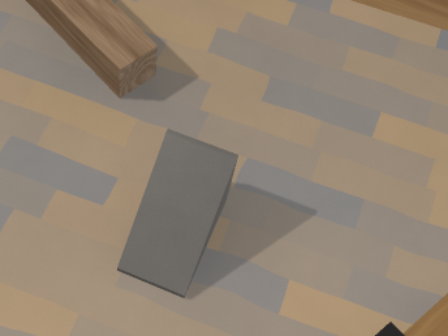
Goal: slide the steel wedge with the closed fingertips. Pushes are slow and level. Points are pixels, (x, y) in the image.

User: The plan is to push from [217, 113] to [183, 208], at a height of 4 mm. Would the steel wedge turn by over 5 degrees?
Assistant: No
